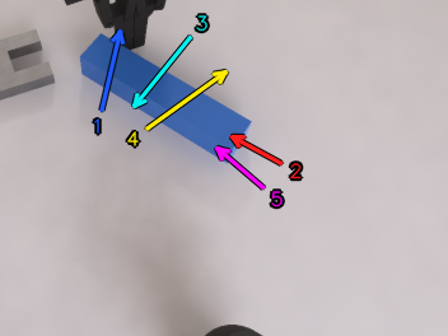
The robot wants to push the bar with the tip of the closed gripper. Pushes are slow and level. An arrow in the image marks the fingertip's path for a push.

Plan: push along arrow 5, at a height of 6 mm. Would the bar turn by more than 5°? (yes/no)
no
